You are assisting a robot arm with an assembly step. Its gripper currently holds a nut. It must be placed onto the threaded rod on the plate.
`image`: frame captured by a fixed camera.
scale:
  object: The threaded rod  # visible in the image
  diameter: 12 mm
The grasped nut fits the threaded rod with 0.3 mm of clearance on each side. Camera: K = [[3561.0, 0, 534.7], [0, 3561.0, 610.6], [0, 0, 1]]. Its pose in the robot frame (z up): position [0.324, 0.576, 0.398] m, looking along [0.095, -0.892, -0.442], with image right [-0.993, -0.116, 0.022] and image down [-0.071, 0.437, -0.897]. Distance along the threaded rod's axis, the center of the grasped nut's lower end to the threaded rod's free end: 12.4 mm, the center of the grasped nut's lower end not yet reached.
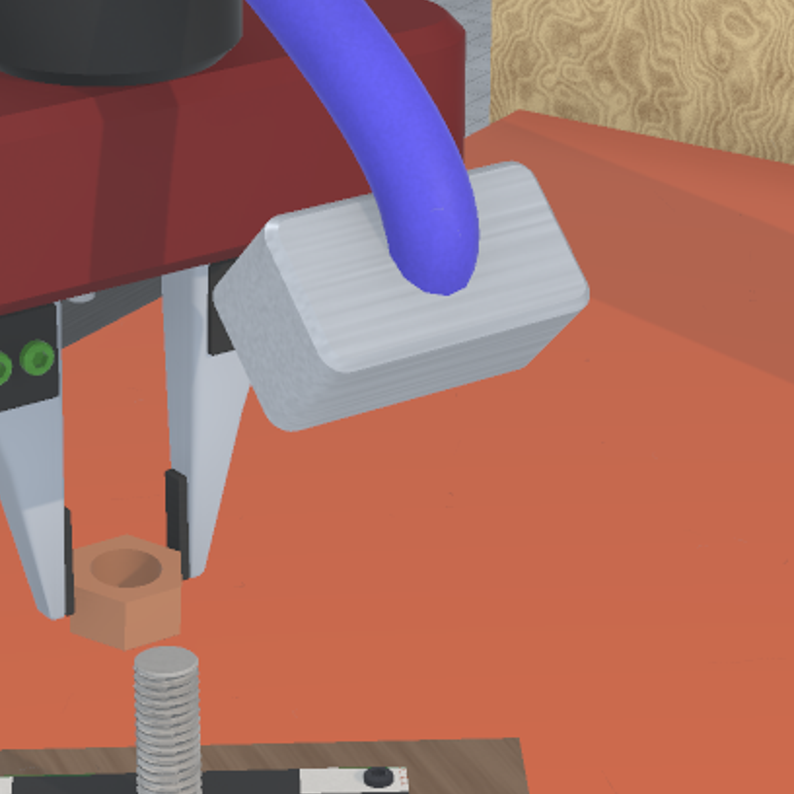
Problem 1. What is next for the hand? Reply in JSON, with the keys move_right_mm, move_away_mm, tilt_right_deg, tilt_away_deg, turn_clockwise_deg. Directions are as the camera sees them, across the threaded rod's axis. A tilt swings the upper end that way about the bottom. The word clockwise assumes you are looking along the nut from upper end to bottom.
{"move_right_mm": 7.0, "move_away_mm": 7.2, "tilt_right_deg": -2, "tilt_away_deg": 7, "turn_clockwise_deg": 0}
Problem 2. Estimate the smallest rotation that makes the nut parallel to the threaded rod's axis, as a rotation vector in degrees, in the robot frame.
[7, 4, 0]
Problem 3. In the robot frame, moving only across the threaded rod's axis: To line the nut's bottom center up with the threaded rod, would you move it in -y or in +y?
-y
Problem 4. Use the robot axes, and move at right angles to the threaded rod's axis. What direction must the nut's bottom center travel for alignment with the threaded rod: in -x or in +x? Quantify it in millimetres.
5 mm -x
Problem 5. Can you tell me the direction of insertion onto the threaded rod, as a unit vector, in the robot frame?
[0.00, 0.00, -1.00]
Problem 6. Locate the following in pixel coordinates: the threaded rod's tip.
(165, 659)
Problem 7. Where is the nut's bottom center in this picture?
(125, 616)
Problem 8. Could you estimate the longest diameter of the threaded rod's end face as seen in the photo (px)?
64
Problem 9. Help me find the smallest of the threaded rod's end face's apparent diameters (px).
29
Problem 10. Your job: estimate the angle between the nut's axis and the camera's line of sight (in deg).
56
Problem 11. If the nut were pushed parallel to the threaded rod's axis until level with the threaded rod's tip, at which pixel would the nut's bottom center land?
(127, 679)
